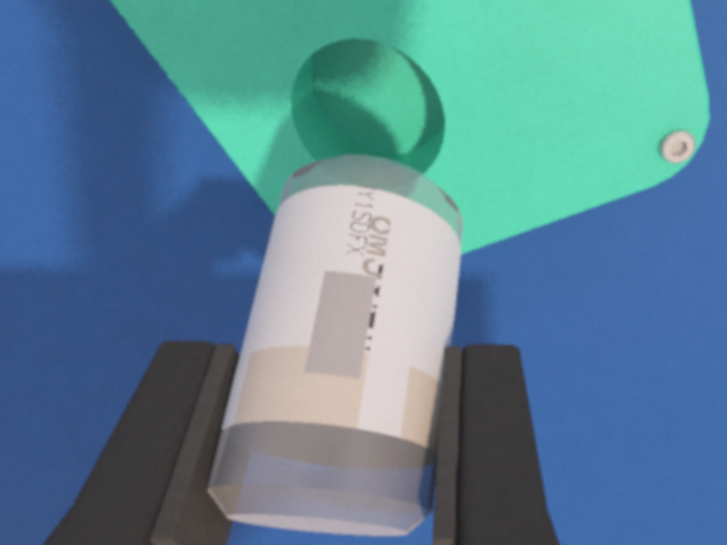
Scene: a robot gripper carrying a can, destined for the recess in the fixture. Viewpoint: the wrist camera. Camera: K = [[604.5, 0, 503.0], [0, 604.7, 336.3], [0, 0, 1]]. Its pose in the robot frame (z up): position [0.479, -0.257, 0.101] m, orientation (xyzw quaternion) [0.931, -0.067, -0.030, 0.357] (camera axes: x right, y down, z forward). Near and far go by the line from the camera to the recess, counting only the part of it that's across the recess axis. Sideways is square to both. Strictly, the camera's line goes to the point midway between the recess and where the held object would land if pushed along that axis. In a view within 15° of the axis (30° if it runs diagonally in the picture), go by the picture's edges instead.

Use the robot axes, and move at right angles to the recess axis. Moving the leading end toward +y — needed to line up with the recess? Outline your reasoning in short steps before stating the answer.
Move to the right ≈ -4.4 mm, along [0.82, -0.57, 0.00]
Move further from the camera ≈ 1.8 mm, along [-0.57, -0.82, 0.00]
y: -4.4 × -0.57 + 1.8 × -0.82 = 1.0 mm
Answer: yes
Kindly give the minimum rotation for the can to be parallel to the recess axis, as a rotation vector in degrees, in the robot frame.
[-24, 7, 0]
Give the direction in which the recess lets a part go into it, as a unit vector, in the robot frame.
[0.00, 0.00, -1.00]
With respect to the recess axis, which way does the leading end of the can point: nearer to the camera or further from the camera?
nearer
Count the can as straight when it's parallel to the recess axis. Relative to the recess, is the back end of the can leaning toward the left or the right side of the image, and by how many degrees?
Toward the right side, 8 degrees
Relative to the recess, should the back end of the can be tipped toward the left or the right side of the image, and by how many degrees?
Toward the left side, 8 degrees
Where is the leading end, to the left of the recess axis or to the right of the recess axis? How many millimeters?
right, 4.4 mm
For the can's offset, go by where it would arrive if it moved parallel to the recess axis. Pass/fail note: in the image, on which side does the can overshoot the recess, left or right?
Right
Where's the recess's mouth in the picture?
(368, 120)
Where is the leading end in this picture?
(377, 201)
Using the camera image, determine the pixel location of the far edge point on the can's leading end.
(359, 233)
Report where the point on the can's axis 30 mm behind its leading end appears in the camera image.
(331, 464)
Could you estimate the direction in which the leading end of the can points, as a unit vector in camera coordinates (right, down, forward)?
[0.07, -0.92, 0.39]
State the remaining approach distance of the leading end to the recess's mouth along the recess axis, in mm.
22.2 mm
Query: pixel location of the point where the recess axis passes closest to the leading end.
(335, 198)
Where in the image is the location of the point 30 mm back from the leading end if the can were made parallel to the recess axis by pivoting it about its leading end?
(314, 397)
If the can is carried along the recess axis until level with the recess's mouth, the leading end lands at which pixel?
(402, 122)
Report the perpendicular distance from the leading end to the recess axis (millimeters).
4.8 mm
